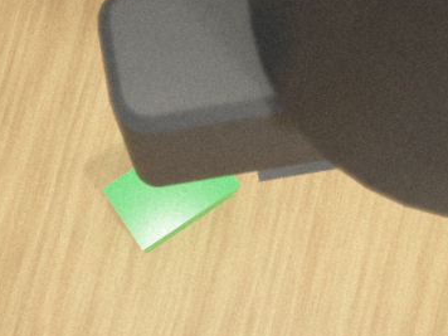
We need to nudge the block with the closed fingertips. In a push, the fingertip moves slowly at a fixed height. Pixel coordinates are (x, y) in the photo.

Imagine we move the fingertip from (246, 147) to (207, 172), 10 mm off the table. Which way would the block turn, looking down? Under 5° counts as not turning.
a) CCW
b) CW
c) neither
c
